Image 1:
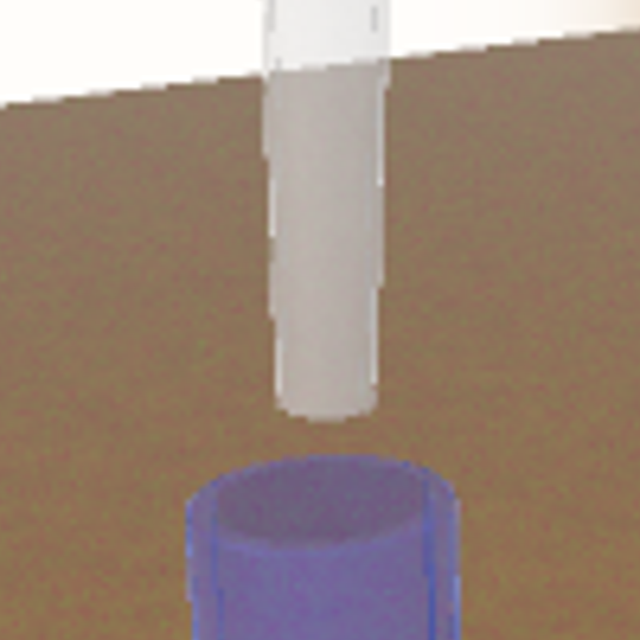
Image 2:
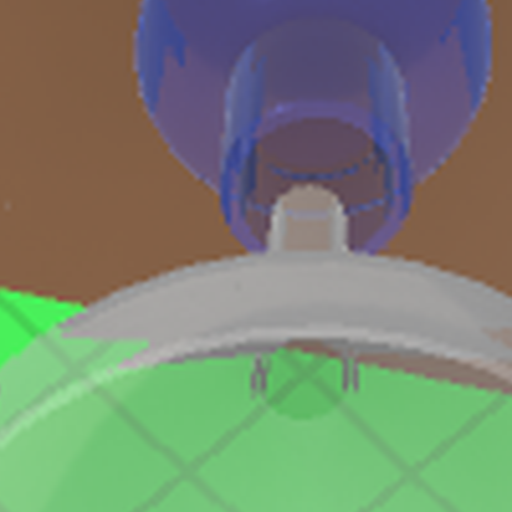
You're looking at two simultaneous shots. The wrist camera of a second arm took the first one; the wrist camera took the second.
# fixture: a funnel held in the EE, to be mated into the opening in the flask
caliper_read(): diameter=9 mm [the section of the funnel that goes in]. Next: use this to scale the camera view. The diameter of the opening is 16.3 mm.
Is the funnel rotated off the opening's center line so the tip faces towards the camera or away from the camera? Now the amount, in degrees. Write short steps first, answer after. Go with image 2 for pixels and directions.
If it were straight, the funnel would be seen about 27° from end-on
It's seen about 25° from end-on
Its rear end leans 27 - 25 = 2° towards the camera, so its tip points away from the camera
Final answer: away, 2 degrees
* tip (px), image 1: x=326, y=402
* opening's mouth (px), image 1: x=321, y=499
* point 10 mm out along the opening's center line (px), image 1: x=314, y=371
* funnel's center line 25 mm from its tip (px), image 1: x=325, y=68
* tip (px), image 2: x=308, y=218
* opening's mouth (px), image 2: x=316, y=189
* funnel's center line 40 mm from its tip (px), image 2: x=304, y=435
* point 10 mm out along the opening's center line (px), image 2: x=317, y=236
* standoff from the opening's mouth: 7.3 mm
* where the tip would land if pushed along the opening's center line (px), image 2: x=308, y=185
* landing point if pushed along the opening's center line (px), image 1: x=331, y=495
